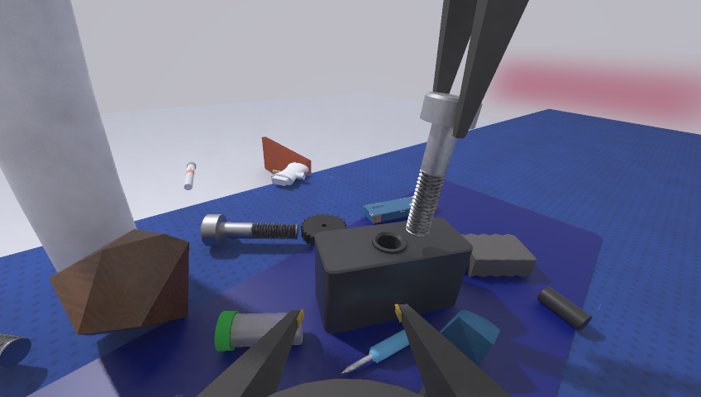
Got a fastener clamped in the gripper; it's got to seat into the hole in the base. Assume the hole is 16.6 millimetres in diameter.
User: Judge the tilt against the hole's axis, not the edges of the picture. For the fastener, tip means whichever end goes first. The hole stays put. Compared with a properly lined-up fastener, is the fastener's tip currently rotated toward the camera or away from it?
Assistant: The tip is rotated 4° toward the camera.
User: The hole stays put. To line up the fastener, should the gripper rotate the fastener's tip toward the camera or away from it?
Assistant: Rotate the tip 4° away from the camera.
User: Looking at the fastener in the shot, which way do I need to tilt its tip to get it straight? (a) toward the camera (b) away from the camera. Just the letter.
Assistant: b
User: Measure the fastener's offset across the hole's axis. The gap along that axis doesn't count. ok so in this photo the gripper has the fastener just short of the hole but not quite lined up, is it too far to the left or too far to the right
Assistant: too far to the right
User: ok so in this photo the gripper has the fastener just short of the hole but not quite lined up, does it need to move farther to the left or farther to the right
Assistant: farther to the left
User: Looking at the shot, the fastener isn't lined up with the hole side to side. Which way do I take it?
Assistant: Left
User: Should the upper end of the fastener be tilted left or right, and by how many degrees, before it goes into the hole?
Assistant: Left, 4 degrees
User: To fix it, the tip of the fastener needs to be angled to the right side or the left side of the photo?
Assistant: It needs to be angled to the right side.
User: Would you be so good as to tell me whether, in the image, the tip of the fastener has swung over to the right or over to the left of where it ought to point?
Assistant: It has swung 4° over to the left.
